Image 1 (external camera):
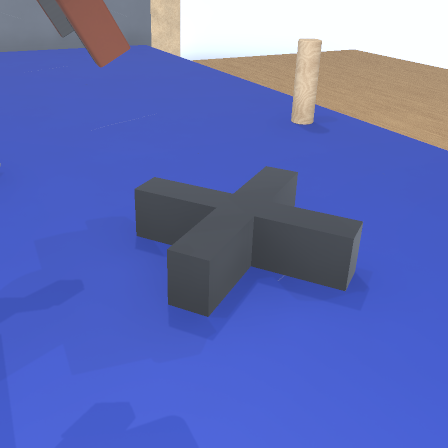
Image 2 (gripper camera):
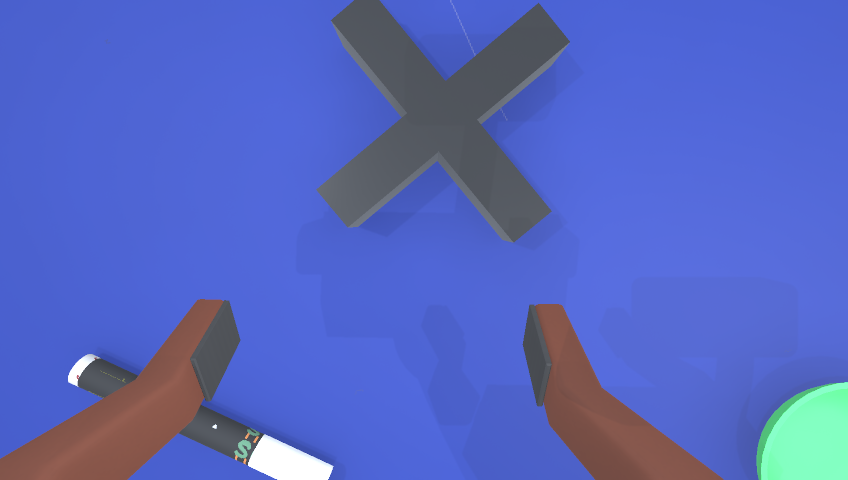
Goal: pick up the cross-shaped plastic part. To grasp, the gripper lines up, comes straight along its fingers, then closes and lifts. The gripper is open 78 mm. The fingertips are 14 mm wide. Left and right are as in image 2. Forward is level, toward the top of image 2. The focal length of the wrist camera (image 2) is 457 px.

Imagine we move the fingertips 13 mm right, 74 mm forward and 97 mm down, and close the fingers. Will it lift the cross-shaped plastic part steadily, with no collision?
Yes.

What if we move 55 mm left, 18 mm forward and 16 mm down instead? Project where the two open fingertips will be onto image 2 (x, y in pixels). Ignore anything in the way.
[73, 250] and [330, 254]

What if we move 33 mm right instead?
[356, 320] and [647, 324]
